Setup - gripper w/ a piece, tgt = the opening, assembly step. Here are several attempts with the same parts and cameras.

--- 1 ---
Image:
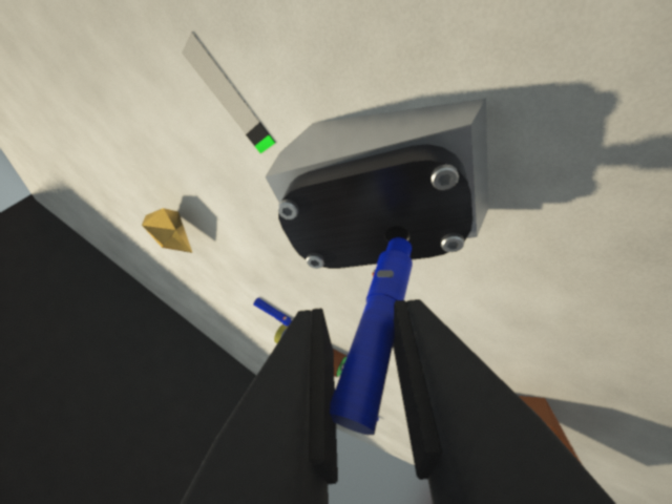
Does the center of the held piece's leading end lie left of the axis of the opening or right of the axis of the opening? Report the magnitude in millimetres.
0.9 mm right
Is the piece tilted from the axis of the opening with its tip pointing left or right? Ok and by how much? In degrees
10° right
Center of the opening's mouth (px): [396, 235]
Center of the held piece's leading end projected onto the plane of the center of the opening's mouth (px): [400, 226]
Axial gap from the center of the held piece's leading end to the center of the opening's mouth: 7.7 mm

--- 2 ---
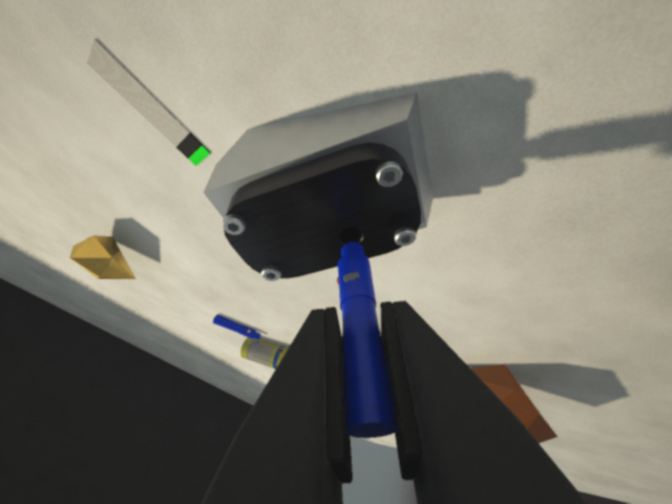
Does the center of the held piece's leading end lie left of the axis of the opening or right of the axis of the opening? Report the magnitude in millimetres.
0.0 mm
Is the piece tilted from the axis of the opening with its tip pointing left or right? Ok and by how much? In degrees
0°
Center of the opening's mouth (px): [350, 236]
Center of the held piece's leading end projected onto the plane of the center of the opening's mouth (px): [350, 236]
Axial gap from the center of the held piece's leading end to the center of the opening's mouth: 5.1 mm

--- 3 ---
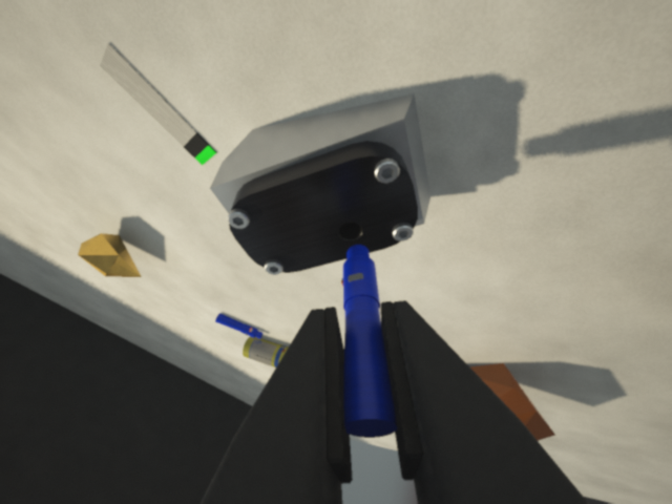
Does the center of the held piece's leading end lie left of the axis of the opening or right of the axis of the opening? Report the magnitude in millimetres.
1.5 mm right
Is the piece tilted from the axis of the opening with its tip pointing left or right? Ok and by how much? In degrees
2° right
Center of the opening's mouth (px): [350, 231]
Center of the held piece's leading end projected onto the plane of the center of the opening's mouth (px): [355, 231]
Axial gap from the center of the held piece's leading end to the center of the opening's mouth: 8.9 mm

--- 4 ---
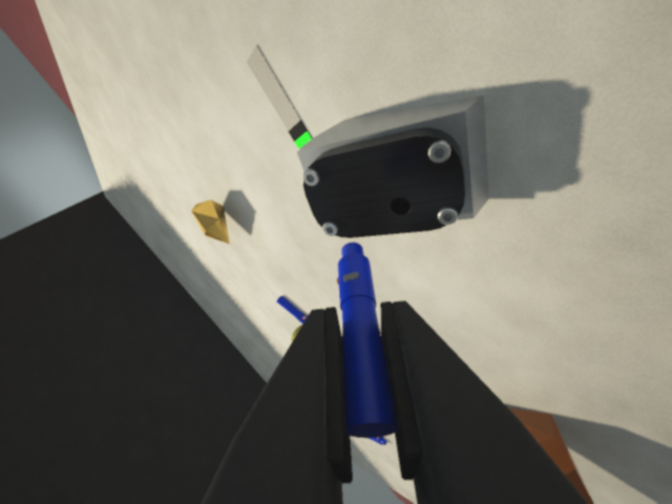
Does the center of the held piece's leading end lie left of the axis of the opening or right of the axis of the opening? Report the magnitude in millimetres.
8.6 mm left
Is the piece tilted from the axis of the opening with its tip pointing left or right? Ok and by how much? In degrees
21° left
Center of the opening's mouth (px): [400, 206]
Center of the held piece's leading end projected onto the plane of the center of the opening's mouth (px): [375, 199]
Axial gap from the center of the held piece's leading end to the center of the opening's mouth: 28.5 mm
